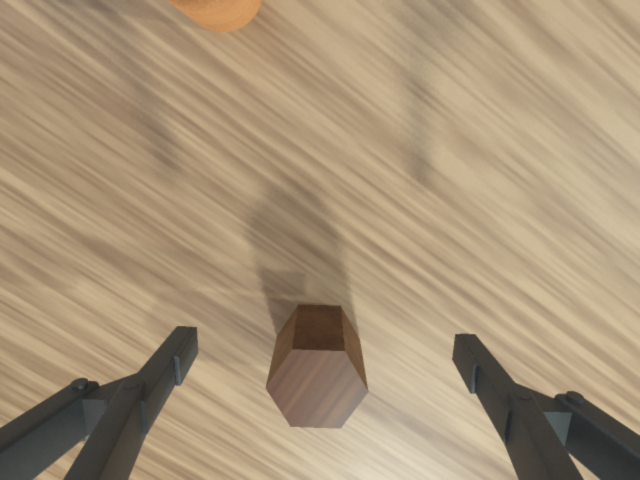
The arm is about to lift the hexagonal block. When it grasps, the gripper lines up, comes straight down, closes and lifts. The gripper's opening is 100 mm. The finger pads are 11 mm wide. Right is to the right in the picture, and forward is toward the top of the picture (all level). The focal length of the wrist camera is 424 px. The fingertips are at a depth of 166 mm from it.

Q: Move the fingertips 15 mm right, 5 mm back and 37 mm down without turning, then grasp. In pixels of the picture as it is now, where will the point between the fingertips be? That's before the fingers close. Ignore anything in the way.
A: [356, 313]

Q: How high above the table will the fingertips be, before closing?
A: 8 mm

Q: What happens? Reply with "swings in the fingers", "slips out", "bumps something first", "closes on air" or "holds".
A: slips out

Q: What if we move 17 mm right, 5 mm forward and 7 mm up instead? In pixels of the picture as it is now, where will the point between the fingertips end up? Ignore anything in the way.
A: [371, 341]

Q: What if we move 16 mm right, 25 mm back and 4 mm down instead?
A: [363, 391]
